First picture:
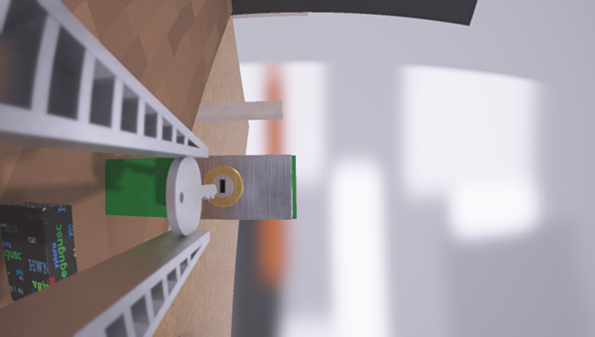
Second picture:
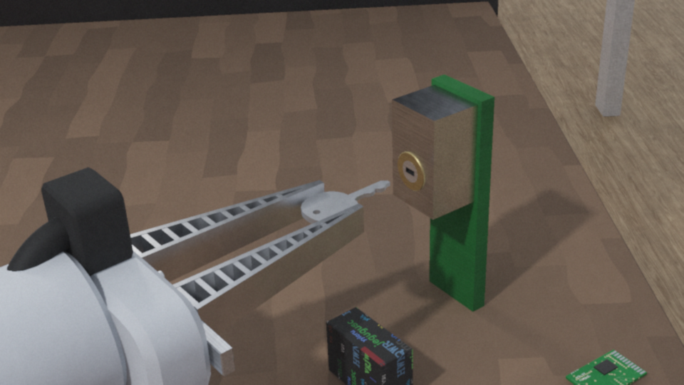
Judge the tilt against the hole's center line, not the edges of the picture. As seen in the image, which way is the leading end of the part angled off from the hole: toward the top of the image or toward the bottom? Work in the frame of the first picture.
top
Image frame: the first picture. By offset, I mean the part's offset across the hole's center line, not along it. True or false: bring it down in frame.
False
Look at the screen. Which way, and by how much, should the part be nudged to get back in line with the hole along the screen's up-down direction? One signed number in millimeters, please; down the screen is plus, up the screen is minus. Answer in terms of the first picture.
-2 mm
